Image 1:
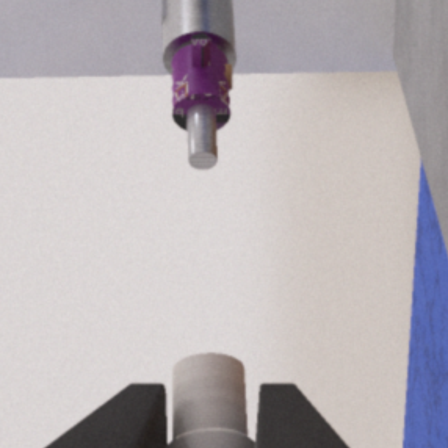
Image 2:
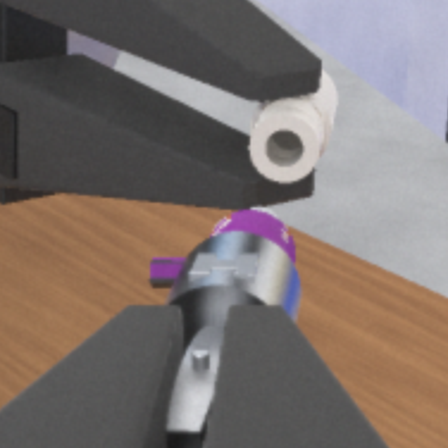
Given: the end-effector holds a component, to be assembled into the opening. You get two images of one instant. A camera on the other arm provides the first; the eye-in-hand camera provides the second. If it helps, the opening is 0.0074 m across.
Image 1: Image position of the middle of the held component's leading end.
(202, 161)
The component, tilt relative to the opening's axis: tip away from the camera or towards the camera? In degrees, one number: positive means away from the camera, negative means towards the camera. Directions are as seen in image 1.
0
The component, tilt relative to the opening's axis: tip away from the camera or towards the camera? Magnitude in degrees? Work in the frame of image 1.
0°
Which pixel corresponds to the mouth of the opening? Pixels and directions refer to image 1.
(208, 370)
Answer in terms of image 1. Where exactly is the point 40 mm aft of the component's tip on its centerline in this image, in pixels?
(199, 33)
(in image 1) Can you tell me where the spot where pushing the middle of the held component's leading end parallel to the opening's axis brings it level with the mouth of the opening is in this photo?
(208, 370)
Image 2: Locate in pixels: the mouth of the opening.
(284, 148)
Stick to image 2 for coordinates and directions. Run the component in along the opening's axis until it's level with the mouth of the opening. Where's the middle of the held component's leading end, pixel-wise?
(284, 148)
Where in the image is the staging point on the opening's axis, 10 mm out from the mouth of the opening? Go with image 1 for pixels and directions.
(207, 323)
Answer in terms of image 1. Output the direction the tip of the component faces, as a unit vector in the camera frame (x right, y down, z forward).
[0.07, 0.80, -0.59]
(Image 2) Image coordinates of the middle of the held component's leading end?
(260, 225)
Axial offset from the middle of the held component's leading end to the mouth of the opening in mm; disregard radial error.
51 mm
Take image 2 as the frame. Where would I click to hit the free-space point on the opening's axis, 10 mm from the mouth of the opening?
(280, 161)
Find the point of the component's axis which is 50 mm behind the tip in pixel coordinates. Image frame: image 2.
(222, 341)
